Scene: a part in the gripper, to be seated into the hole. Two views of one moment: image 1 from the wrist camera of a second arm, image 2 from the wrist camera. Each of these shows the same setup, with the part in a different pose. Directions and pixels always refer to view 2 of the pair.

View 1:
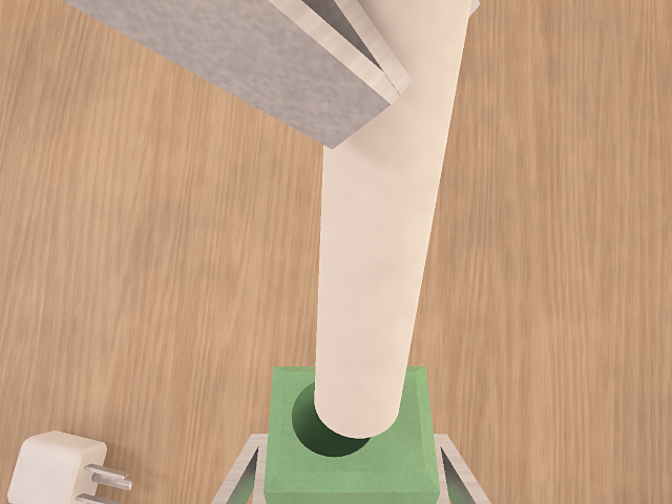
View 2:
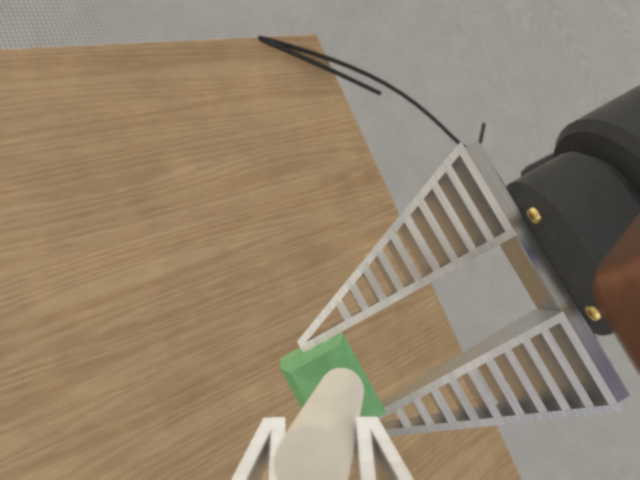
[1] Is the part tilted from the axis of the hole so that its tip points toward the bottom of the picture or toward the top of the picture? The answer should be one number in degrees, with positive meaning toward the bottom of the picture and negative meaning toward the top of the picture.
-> -3
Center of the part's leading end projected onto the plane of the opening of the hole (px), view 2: (338, 386)
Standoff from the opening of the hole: 9 mm

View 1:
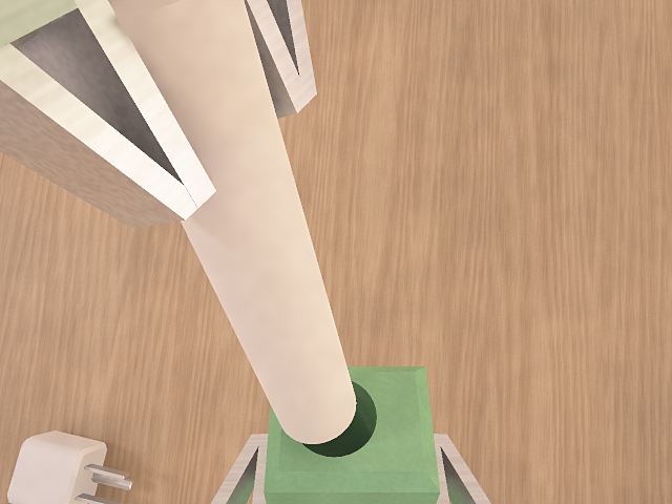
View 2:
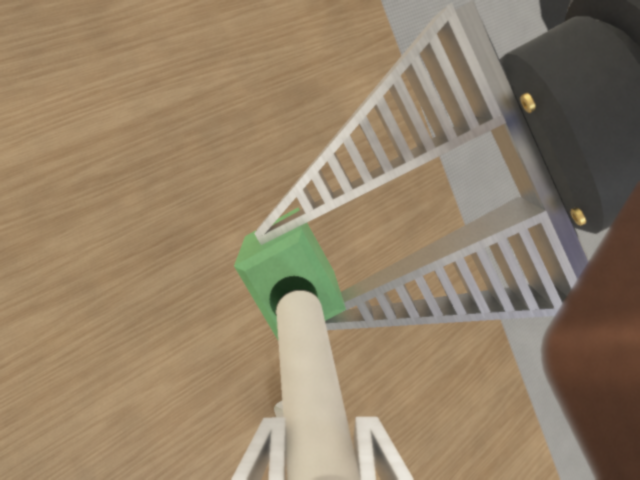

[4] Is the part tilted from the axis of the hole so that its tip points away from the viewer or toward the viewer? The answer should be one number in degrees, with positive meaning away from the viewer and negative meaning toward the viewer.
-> -10
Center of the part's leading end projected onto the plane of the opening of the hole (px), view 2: (298, 306)
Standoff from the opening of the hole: 3 mm

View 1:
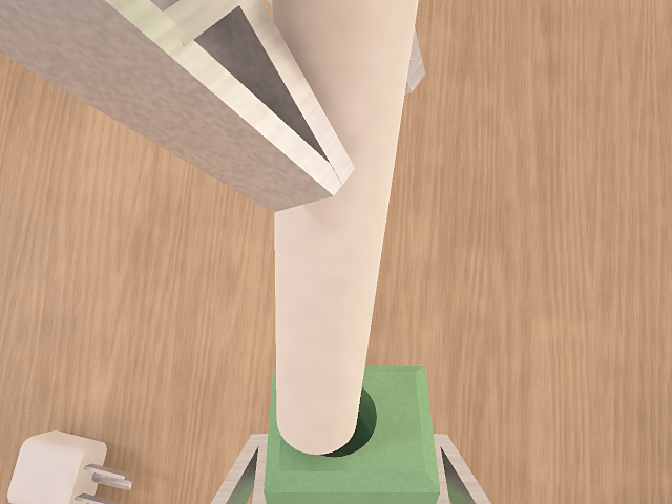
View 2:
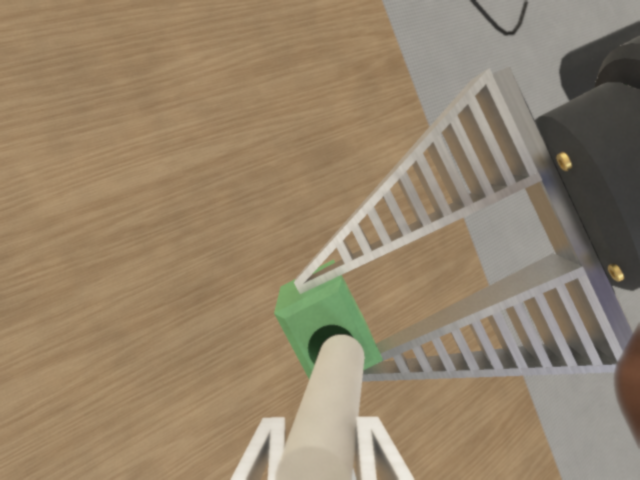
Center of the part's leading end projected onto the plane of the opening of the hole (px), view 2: (341, 353)
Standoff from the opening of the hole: 2 mm

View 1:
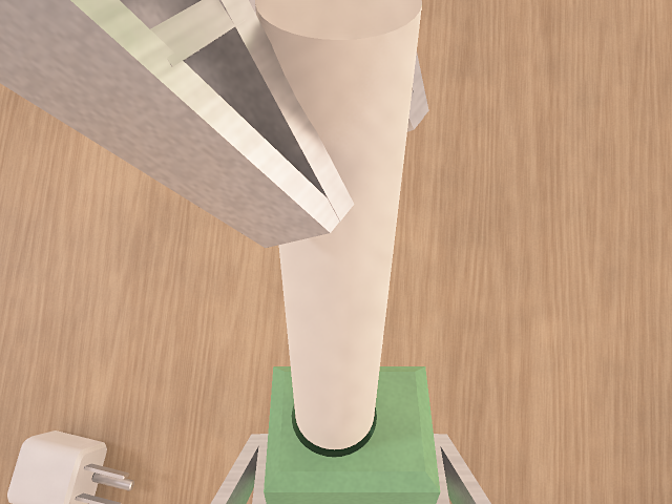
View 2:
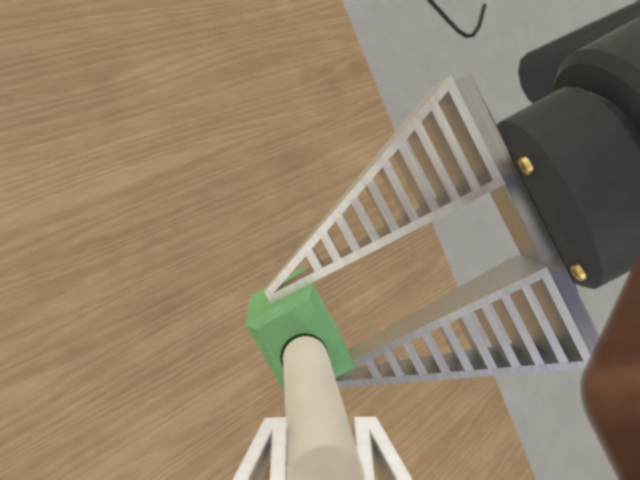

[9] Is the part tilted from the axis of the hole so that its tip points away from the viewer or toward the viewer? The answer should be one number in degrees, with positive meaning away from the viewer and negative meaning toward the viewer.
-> 0
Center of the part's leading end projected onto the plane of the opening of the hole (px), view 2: (305, 356)
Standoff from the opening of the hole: 1 mm
